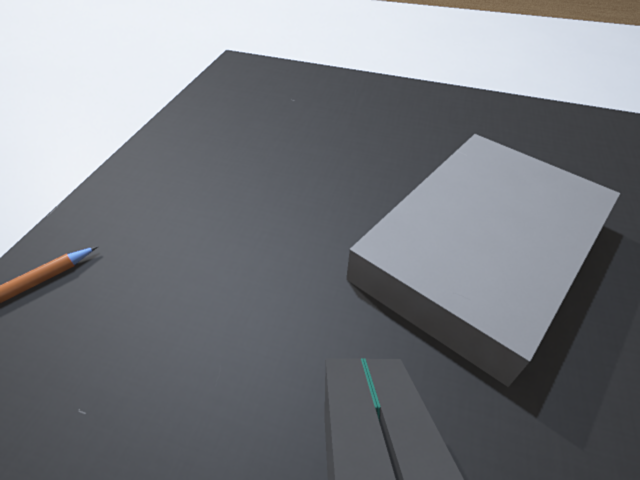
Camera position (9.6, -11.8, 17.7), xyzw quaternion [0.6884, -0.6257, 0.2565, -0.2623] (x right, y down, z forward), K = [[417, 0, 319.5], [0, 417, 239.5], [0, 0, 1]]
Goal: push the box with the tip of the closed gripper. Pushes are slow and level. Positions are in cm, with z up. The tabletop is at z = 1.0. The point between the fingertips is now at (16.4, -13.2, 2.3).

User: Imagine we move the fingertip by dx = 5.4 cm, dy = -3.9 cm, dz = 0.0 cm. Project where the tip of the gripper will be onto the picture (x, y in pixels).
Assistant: (448, 282)

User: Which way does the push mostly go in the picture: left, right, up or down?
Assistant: up

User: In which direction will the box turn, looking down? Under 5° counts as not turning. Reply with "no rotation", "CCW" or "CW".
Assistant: no rotation
